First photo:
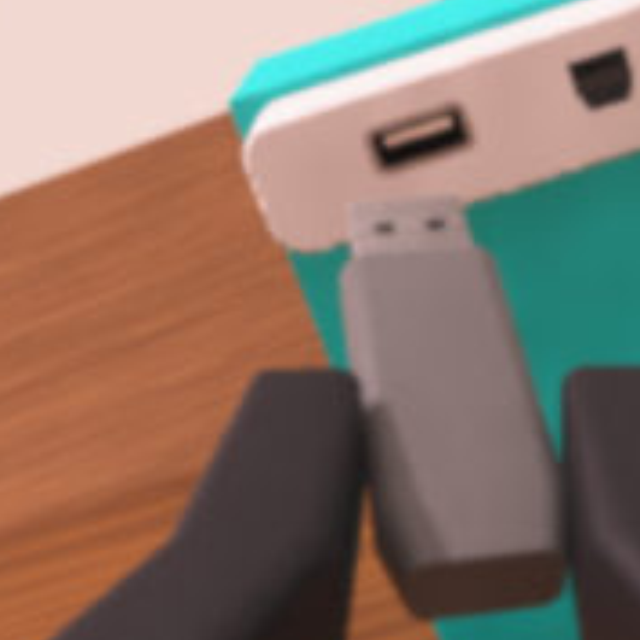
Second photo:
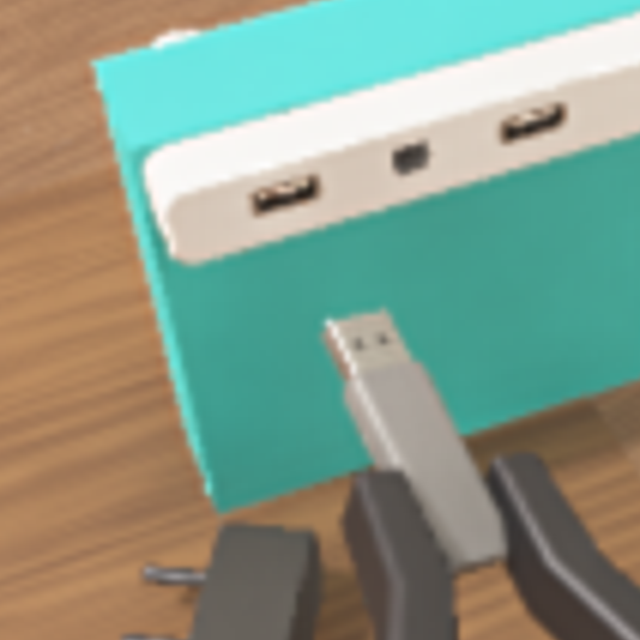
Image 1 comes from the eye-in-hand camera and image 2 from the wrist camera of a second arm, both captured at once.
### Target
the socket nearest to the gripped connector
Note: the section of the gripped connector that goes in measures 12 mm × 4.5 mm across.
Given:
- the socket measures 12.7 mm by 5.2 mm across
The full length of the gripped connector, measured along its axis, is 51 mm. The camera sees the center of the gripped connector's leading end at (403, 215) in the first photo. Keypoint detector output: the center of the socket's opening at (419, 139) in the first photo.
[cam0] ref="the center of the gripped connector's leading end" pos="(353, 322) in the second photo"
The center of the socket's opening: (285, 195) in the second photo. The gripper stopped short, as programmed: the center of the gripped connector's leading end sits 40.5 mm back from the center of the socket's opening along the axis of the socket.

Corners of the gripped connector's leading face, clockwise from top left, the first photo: (347, 201), (458, 193), (458, 228), (348, 236)
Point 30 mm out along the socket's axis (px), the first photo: (412, 209)
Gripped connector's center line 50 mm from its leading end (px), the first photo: (484, 575)
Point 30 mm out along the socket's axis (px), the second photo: (334, 296)
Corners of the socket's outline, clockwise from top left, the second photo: (253, 194), (315, 176), (317, 196), (257, 214)
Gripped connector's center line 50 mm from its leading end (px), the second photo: (474, 561)
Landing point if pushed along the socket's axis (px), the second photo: (286, 184)
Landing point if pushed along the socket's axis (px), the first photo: (415, 119)
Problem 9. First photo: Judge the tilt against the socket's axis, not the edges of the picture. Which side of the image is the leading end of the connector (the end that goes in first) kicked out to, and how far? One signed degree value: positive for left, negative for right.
10°
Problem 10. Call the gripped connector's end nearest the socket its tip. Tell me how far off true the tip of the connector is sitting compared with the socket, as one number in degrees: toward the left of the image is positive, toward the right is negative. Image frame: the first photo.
10°
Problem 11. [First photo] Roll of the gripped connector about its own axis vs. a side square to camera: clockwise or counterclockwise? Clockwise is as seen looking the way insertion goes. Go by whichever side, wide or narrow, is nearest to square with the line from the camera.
Clockwise
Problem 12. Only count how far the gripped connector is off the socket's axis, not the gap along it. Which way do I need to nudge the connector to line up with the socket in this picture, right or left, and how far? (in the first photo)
Right, 0.9 mm
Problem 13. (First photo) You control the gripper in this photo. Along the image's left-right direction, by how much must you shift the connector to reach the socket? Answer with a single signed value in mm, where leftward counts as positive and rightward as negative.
-0.9 mm
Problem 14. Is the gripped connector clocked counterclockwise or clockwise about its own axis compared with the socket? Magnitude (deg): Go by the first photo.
Clockwise, 18 deg
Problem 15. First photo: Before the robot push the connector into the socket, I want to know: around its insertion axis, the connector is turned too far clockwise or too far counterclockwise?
Too far clockwise
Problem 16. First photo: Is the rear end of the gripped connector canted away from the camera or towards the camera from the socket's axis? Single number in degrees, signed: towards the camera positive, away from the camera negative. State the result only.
-13
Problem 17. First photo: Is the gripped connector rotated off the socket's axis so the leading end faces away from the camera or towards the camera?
Towards
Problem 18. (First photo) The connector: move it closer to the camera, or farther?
Farther
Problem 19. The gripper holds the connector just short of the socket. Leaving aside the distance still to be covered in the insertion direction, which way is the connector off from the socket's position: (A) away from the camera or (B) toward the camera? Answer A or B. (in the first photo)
B
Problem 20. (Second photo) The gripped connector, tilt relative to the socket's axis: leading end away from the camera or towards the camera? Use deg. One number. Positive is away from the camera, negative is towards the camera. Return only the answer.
-16
